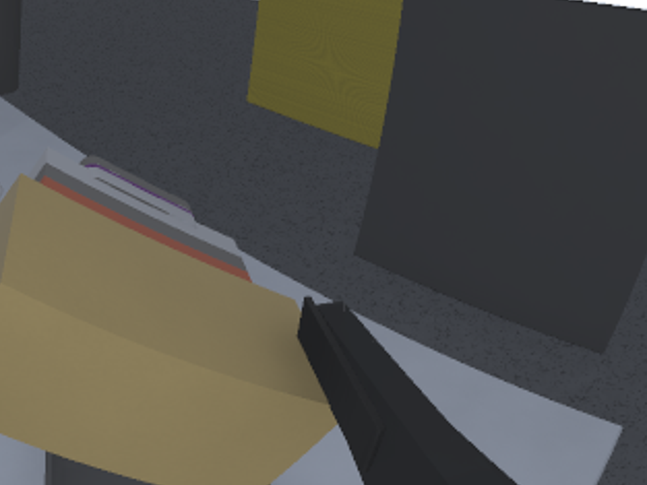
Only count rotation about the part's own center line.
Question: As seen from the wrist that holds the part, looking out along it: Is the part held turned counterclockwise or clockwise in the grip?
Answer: Clockwise
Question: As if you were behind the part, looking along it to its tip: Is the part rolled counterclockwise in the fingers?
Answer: No
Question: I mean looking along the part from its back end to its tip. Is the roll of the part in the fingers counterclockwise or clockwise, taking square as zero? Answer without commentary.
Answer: Clockwise
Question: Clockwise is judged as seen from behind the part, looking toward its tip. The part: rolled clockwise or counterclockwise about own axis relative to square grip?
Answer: Clockwise
